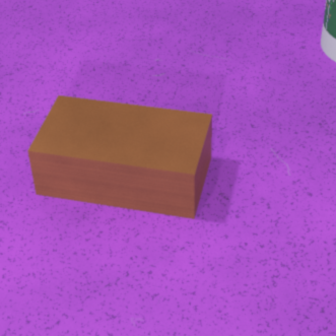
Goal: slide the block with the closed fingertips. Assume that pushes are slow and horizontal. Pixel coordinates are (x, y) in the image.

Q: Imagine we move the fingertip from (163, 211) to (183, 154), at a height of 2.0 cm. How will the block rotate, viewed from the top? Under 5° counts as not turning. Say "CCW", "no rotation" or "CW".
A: CCW
